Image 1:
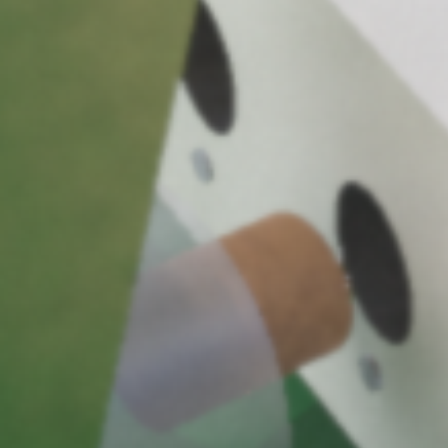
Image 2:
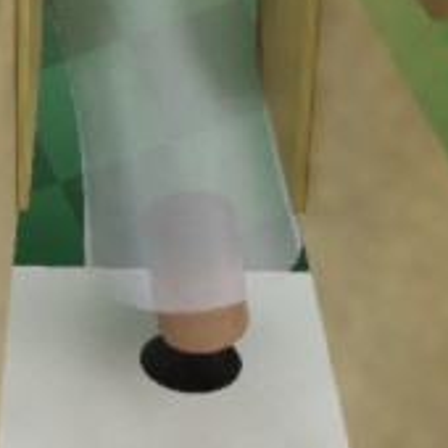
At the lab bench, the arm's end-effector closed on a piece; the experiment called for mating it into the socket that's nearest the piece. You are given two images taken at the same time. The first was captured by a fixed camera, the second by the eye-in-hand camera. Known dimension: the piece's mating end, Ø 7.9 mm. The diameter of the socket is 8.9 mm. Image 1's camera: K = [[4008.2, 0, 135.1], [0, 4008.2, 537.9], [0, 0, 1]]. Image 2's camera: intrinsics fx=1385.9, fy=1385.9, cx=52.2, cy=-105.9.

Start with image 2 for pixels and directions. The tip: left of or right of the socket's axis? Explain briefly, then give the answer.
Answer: Tip at [204, 325], socket at [190, 360]
Gap along the axis ≈ 3.1 mm
Pushed straight in, it lands at [202, 356]
Its miss has a component of 11.8 px right
Scale that way ≈ 11.56 px/mm
Offset = 11.8 / 11.56 = 1.0 mm
=> Right

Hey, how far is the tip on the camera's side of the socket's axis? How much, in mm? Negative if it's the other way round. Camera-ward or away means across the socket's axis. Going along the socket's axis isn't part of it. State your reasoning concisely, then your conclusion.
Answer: Image 2: tip at [204, 325], socket at [190, 360]
Image 1: tip at [310, 279], socket at [373, 263]
Let g be the gap along the axis, d the offset away from image 2's camera, and s the offset to the right in image 2
s ≈ 1.0 mm
In image 2 it looks 3.0 mm out along the axis: 0.8 g + 0.6 d = 3.0
In image 1 it looks -0.2 mm across the axis (down is positive): 0.68 d - 0.73 s = -0.2
Solving: g = 3.2 mm, d = 0.8 mm
=> -0.8

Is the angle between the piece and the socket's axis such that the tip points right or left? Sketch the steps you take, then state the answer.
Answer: Tip at [204, 325]
20 mm back along its center line: [173, 120]
If it were straight, that would be at [213, 118]
The difference has a component of 40.2 px left
At about 12.23 px/mm, that's 40.2 / 12.23 = 3.3 mm
Its rear end leans asin(3.3 / 20) = 9° that way, so its tip points right
=> Right
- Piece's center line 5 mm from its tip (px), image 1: [230, 316]
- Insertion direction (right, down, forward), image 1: [0.91, -0.31, 0.29]
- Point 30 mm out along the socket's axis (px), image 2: [204, 44]
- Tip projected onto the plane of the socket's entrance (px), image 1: [363, 262]

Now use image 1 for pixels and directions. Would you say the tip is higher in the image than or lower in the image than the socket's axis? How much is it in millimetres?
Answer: Higher, 0.2 mm

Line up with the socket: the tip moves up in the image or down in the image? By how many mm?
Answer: Down, 0.2 mm
